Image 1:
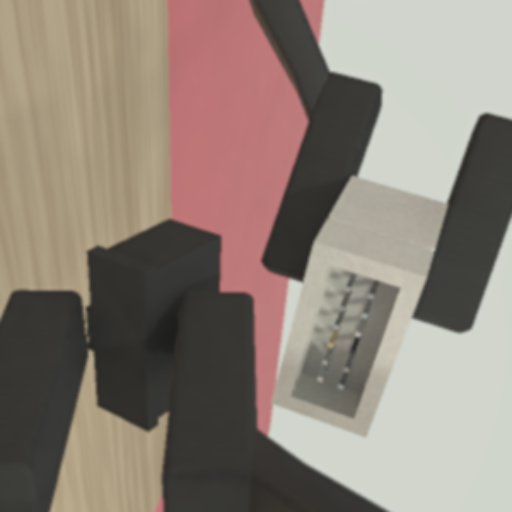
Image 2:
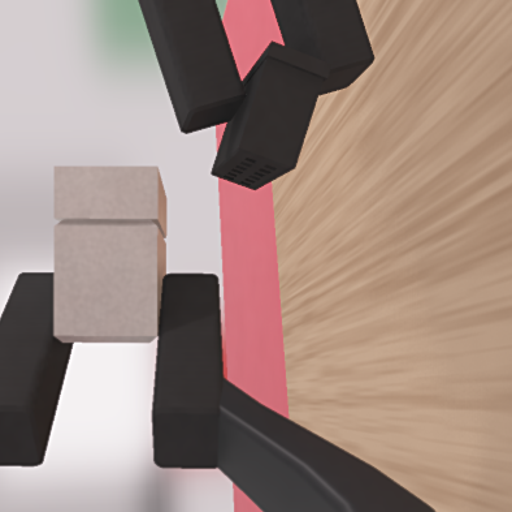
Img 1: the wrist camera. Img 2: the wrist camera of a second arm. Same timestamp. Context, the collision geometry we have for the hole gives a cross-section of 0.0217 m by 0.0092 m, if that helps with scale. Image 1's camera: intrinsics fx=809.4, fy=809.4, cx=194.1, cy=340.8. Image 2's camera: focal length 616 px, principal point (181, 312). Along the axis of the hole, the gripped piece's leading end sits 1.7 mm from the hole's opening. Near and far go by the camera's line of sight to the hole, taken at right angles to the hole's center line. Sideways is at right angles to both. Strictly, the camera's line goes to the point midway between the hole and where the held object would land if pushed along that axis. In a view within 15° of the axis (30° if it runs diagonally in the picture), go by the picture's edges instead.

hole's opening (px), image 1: (341, 345)
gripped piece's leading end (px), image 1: (195, 298)
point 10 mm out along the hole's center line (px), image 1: (324, 388)
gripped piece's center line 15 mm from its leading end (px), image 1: (119, 344)
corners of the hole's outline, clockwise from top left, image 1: (328, 264), (400, 287), (354, 419), (290, 396)
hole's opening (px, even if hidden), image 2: (118, 184)
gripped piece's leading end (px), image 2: (248, 172)
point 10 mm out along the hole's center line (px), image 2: (118, 119)
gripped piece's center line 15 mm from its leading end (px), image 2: (277, 80)
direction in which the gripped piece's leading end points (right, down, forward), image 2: [-0.30, 0.95, 0.01]
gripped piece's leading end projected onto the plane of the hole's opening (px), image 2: (247, 183)
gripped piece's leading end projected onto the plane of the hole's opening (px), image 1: (199, 292)
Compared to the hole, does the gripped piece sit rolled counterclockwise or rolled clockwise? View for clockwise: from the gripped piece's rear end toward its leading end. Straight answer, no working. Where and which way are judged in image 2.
counterclockwise
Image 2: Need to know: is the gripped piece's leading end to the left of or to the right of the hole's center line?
right
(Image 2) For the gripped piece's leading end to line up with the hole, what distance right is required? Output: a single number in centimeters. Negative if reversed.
-2.02
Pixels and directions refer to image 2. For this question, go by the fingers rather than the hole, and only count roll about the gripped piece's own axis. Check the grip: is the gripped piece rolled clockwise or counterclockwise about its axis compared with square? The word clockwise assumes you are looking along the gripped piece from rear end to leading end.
clockwise
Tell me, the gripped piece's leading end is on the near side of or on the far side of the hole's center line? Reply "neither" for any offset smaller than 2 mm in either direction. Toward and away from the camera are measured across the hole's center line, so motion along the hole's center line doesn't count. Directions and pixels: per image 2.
neither
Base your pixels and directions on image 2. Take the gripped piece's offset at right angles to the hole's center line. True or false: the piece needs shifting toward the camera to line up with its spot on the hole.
False
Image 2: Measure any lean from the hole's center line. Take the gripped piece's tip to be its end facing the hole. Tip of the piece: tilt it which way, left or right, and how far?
17° to the right
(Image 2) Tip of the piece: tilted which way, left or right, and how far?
17° to the left
